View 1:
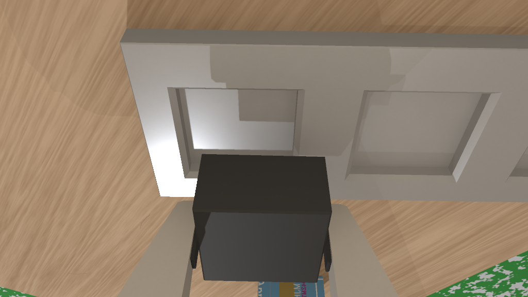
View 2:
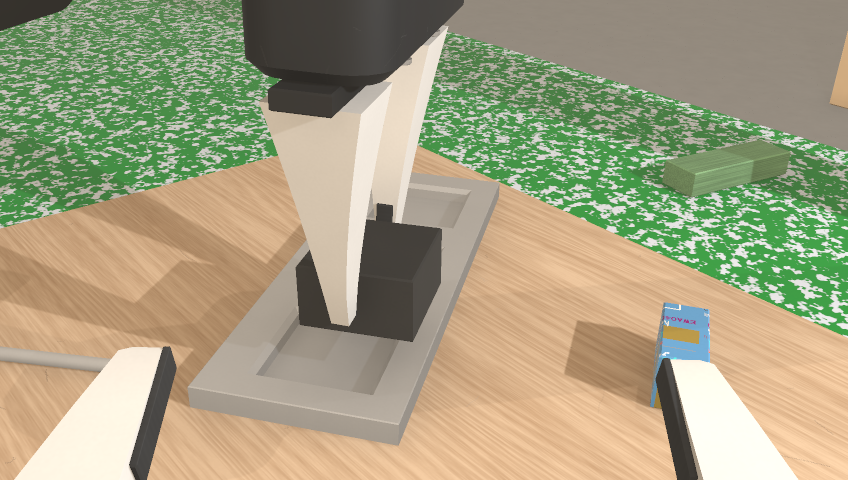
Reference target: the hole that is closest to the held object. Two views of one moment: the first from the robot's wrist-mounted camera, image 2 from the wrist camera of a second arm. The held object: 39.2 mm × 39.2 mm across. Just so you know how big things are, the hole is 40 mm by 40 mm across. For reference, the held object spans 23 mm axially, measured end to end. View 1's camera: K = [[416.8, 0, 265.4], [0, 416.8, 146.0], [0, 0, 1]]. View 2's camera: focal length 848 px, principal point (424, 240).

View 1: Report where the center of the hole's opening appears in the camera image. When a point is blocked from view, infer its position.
(238, 138)
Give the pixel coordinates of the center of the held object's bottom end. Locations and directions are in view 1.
(262, 193)
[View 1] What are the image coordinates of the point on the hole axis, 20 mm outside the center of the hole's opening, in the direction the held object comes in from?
(234, 181)
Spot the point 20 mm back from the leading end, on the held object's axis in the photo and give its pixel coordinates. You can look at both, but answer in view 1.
(261, 242)
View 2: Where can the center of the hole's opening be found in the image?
(331, 347)
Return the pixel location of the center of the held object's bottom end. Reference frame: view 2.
(373, 304)
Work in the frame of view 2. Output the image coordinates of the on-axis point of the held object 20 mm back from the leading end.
(372, 253)
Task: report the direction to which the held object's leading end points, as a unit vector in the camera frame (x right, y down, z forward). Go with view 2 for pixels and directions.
[-0.01, 0.89, 0.46]
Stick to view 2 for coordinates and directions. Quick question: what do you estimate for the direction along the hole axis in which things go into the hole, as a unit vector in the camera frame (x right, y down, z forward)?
[-0.02, 0.89, 0.46]
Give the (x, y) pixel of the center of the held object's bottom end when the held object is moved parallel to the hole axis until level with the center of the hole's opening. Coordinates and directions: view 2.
(373, 339)
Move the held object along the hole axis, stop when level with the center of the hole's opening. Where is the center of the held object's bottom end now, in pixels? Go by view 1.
(263, 163)
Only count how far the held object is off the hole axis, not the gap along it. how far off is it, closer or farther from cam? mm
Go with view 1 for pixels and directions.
farther, 12.4 mm
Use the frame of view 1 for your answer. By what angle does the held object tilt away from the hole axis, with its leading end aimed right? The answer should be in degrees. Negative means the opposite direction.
0
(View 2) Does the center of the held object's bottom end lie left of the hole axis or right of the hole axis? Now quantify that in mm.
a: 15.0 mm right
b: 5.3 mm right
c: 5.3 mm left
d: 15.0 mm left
a
